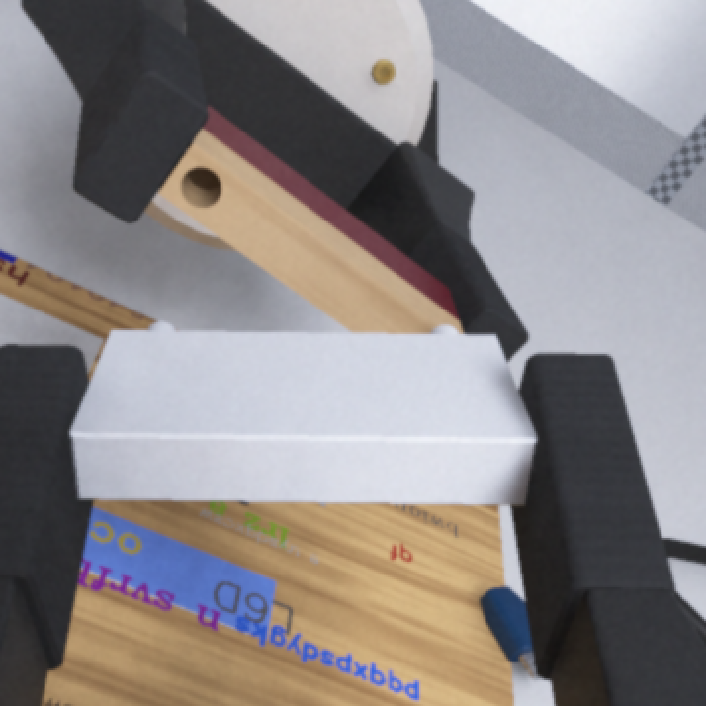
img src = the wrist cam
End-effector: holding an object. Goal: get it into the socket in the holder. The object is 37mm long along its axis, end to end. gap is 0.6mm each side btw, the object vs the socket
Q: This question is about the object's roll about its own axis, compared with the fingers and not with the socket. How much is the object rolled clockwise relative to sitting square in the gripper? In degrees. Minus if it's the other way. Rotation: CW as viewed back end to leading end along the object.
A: 0.0
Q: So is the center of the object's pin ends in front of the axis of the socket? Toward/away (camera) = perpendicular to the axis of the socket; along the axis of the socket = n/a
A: no
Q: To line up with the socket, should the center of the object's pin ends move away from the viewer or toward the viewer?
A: toward
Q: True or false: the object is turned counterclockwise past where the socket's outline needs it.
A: True
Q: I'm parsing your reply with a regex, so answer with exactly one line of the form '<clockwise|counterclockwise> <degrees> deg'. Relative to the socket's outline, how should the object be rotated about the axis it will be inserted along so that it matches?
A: clockwise 36.7 deg
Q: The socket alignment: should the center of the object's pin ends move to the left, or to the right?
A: right
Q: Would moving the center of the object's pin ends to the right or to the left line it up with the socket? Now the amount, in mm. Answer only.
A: right, 2.4 mm
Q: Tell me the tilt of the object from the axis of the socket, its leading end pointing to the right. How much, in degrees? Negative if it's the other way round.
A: -0.3
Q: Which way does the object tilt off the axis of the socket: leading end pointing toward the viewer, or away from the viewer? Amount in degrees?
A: away, 0.4°
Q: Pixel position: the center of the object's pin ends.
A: (302, 335)
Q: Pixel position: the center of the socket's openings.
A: (319, 273)
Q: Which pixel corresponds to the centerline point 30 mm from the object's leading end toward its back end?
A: (302, 438)
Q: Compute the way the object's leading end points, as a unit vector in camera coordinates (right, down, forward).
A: [0.01, -0.51, 0.86]
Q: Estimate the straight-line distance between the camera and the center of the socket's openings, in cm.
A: 14.5 cm
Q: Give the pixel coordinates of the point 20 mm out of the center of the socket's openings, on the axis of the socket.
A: (320, 331)
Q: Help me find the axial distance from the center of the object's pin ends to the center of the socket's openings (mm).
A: 2.2 mm
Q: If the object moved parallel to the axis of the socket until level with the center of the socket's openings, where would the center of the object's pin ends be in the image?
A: (302, 329)
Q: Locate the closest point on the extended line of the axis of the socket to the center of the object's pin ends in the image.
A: (319, 279)
